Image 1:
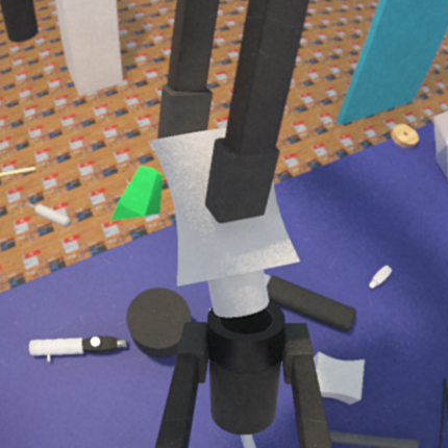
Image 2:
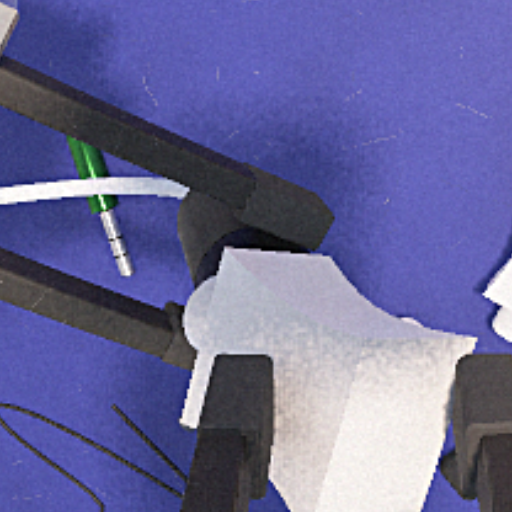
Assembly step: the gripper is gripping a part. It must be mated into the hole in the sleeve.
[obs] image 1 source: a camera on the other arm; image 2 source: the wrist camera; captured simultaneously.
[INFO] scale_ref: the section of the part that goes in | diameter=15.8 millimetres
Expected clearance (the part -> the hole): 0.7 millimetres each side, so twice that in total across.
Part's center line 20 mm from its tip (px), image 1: [228, 239]
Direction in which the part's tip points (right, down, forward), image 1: [0.18, 0.98, 0.03]
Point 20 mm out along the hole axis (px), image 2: [292, 362]

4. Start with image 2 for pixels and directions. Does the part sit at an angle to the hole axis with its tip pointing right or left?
Left
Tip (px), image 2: [220, 312]

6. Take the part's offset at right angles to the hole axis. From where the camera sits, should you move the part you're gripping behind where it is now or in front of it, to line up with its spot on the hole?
Behind

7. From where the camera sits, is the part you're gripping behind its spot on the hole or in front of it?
In front
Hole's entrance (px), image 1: [246, 317]
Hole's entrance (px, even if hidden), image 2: [269, 311]
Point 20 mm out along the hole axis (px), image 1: [247, 264]
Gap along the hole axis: 13.6 mm
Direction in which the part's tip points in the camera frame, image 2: [-0.60, -0.18, 0.78]
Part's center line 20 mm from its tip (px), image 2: [281, 358]
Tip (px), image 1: [241, 308]
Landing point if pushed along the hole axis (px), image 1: [240, 344]
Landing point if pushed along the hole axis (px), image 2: [208, 278]
